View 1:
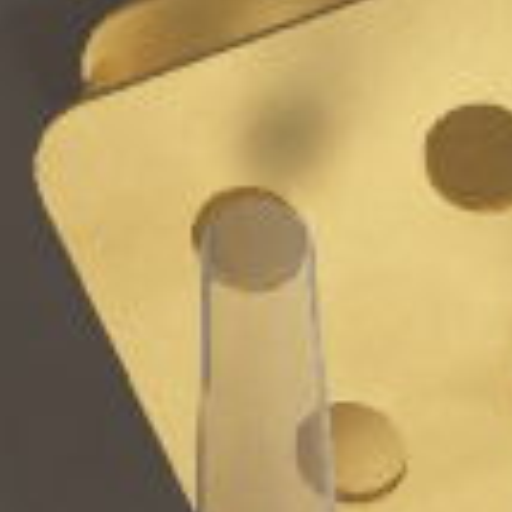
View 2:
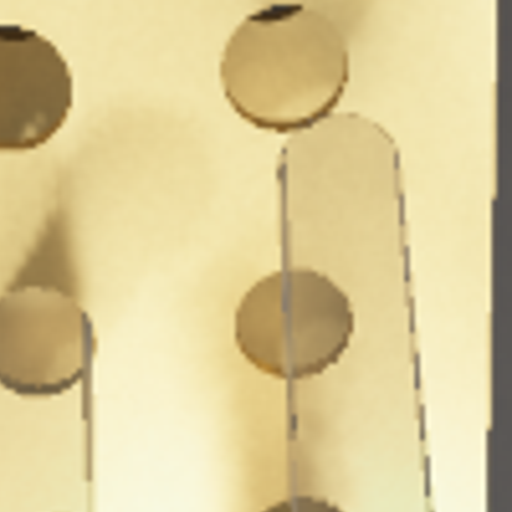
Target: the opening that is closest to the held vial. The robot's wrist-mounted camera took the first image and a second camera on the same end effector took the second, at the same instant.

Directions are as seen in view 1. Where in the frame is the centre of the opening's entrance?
(248, 239)
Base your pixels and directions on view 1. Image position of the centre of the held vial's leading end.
(256, 245)
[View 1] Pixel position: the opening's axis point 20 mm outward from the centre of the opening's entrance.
(216, 368)
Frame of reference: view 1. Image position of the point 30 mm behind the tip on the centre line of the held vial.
(264, 463)
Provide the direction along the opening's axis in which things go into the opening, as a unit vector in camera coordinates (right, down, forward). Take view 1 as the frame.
[0.17, -0.23, 0.96]
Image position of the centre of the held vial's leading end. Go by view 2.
(338, 162)
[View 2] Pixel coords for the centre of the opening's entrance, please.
(284, 69)
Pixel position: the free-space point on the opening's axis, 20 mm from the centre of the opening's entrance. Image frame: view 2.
(304, 189)
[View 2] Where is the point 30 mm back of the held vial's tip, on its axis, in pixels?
(356, 421)
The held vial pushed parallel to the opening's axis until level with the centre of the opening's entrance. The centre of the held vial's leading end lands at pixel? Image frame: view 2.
(328, 109)
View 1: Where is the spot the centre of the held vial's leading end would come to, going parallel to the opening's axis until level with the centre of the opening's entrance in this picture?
(269, 193)
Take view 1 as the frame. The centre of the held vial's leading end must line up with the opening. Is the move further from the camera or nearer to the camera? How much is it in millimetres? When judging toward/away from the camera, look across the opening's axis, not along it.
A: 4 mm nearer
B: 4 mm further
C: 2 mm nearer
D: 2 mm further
B
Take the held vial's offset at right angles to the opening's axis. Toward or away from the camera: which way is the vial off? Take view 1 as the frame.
Toward the camera
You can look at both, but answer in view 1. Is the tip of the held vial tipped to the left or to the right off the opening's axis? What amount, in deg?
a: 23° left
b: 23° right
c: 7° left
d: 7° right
c
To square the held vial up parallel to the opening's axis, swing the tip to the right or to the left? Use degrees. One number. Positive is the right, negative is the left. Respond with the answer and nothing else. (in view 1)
7
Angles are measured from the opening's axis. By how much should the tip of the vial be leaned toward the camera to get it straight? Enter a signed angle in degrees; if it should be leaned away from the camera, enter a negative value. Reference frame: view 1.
2°
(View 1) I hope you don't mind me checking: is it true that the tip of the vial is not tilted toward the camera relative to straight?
Yes
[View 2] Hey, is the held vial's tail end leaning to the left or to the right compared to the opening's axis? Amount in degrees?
Left, 4°
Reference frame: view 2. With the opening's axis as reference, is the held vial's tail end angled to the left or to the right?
Left
